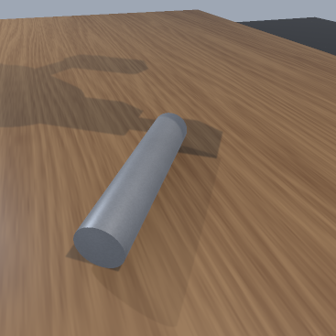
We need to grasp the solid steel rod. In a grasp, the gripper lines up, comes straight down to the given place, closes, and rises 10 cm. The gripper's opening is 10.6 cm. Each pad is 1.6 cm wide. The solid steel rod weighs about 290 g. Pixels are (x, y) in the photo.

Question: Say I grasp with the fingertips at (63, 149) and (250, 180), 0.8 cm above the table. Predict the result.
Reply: It's held firmly, and lifts cleanly.
